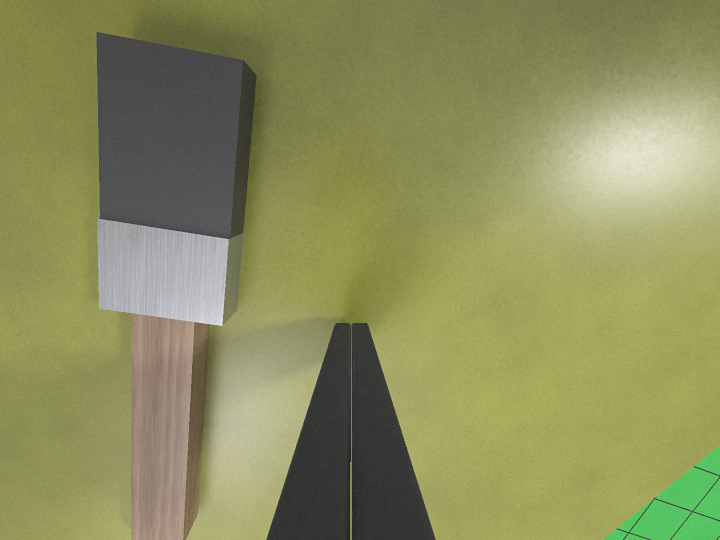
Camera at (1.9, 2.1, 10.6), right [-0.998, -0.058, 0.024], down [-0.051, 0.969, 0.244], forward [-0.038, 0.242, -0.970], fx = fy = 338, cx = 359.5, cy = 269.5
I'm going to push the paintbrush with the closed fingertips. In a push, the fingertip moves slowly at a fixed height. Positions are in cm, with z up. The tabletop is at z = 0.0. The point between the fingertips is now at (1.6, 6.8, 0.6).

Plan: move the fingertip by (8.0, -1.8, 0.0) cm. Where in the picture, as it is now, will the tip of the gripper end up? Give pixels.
(87, 272)

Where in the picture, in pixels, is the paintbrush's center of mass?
(173, 308)

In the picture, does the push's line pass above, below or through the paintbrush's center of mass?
Above it

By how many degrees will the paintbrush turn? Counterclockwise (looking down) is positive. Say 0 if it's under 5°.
28
